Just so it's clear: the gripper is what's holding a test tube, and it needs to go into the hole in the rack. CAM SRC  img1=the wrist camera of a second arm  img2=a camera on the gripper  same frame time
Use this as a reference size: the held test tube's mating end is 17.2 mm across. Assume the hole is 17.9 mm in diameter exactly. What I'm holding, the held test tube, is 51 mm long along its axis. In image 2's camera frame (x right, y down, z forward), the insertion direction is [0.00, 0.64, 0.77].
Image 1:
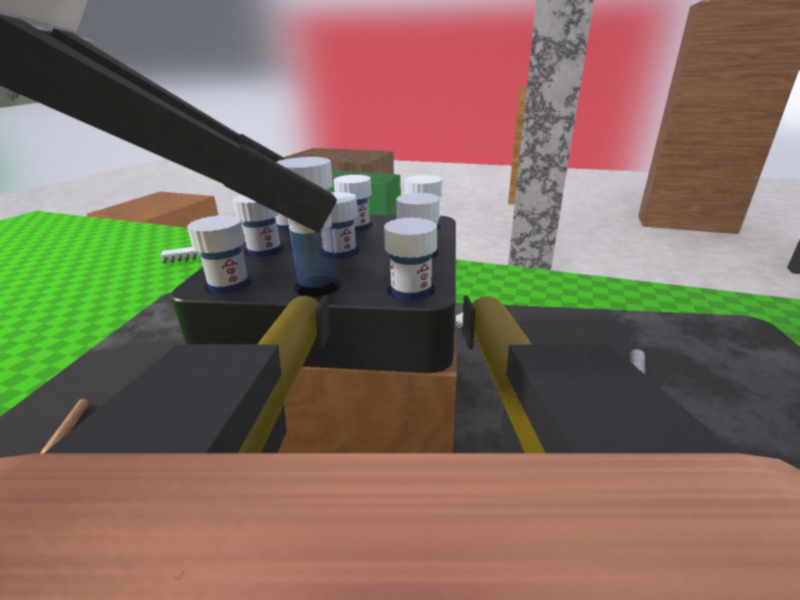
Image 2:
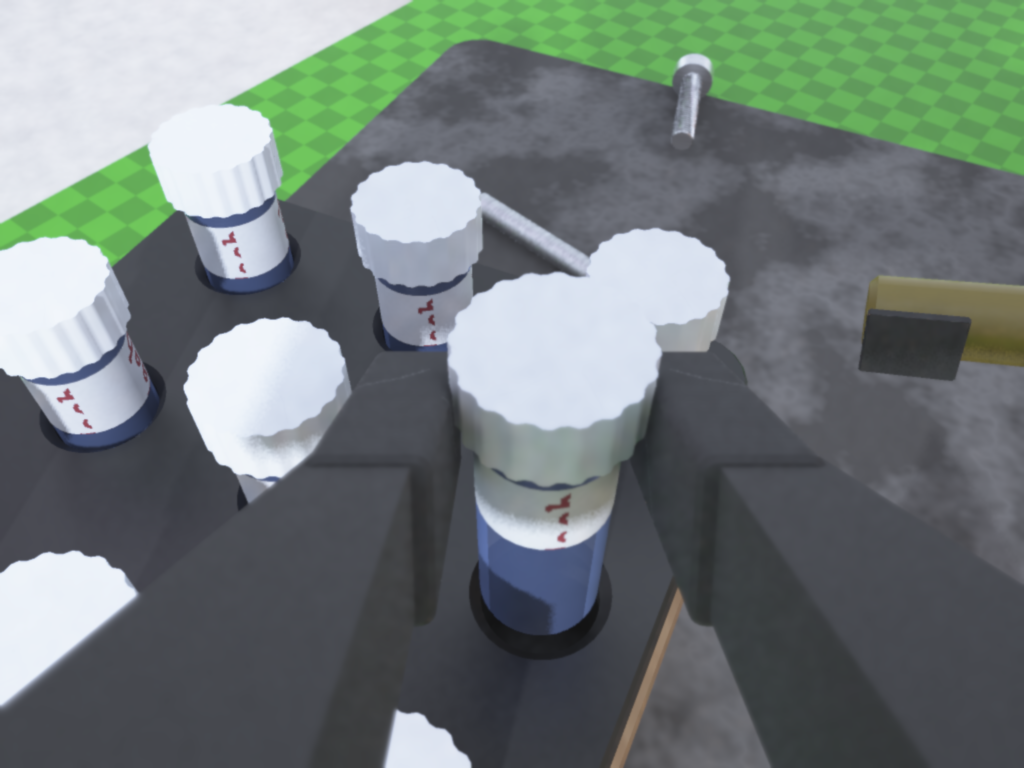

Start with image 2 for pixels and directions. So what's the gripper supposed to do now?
It's lined up and straight, so slide it straight in.
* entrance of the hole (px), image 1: [317, 285]
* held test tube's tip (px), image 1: [317, 280]
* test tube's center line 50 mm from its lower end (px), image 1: [302, 164]
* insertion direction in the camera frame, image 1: [0.02, 0.88, 0.47]
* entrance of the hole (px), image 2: [540, 590]
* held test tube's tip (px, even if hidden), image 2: [538, 582]
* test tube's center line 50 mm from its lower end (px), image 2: [553, 350]
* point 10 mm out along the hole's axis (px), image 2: [542, 557]
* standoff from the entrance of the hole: 2.5 mm
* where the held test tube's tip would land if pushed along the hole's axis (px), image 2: [538, 590]
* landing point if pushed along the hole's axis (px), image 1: [317, 285]
